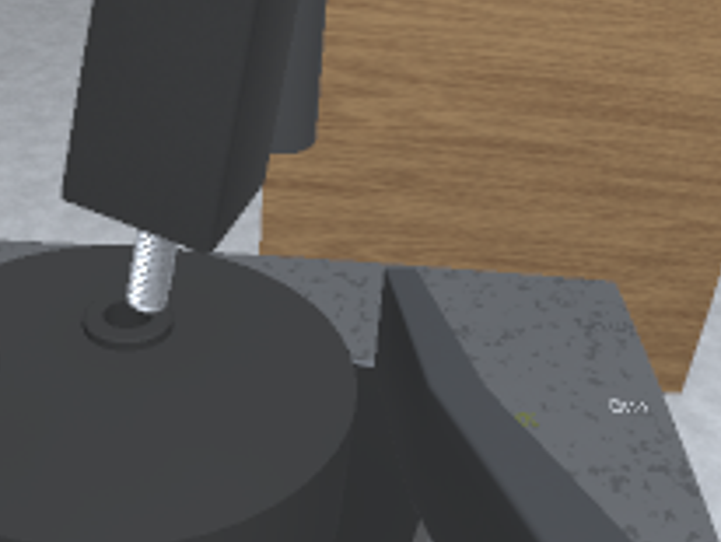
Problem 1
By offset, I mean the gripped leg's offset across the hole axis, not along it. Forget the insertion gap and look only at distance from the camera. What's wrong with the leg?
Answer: Too close to the camera.
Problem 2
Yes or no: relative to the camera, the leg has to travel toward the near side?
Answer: No
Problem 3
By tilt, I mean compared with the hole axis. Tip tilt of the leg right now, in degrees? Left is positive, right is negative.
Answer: +8.2°
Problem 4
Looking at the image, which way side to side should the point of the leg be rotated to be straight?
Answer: Right
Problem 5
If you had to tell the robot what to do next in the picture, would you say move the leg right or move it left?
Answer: I'd say move it left.
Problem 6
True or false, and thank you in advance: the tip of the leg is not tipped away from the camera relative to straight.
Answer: False
